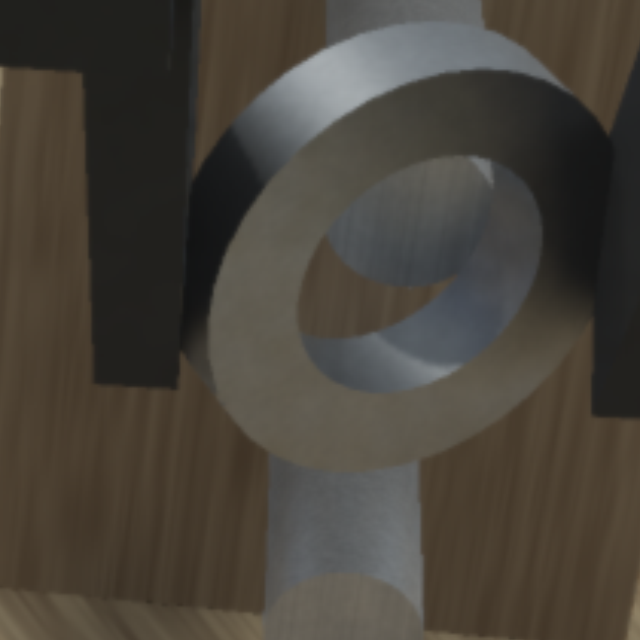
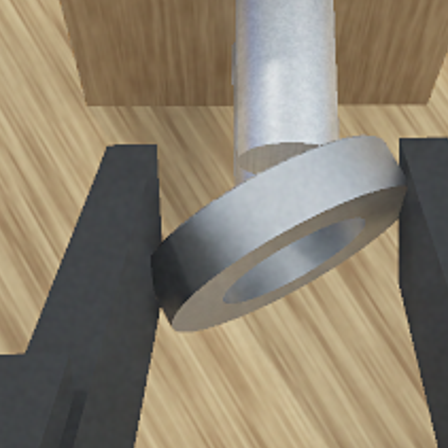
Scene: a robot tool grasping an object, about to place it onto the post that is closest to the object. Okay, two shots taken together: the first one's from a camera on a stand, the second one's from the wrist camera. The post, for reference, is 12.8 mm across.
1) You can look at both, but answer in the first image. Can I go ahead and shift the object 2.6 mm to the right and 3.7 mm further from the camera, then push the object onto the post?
No. Tilt the object's tail end 27° to the left and 5° nearer to the camera, pivoting on its leading end. Then make that move, and slide it straight on.
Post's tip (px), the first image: (409,213)
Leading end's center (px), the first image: (374,224)
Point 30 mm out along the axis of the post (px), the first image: (415,441)
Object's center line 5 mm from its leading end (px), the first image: (407,260)
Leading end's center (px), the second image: (266,210)
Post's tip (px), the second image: (288,160)
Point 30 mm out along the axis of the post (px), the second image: (295,400)
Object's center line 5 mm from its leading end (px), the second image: (286,246)
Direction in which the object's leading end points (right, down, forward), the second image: [-0.48, -0.84, 0.25]
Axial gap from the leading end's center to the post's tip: 7.7 mm
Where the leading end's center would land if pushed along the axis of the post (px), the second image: (264,151)
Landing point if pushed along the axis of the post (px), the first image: (373,171)
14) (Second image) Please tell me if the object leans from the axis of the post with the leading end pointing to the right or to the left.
Left
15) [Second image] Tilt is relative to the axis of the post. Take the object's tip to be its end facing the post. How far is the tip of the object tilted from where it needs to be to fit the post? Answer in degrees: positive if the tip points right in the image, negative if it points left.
-28°
